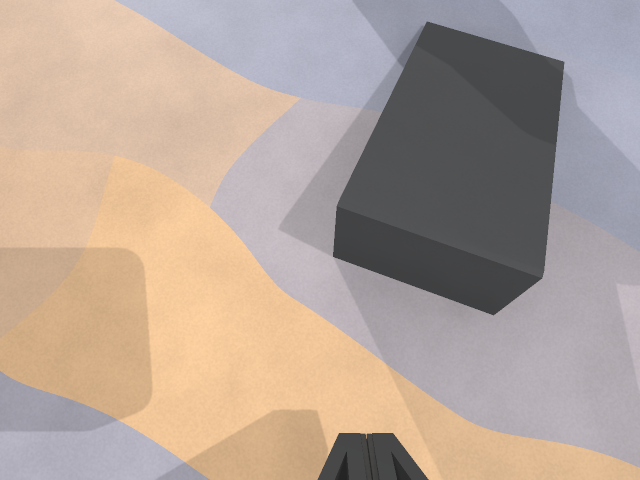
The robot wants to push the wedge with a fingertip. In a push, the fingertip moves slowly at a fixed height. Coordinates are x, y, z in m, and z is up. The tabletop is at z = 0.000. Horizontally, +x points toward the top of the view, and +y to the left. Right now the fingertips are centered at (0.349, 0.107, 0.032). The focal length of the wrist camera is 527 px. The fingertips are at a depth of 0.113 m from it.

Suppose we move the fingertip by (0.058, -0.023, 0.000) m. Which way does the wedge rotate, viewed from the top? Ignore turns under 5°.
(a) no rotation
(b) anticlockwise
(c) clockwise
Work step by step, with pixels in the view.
The push goes from (365, 455) to (446, 211).
In the view, it goes mostly up.
The center of mass is at (453, 170). Projected to the push's height, it's at (470, 135).
The push's line passes through the center of mass.
Pushing up, through the center of mass, slides it with almost no turn.
Answer: a

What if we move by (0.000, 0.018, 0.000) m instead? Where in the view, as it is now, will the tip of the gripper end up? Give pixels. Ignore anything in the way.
(281, 455)

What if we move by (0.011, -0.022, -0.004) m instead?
(457, 403)

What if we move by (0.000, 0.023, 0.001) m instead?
(258, 455)

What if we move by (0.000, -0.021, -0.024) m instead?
(438, 454)
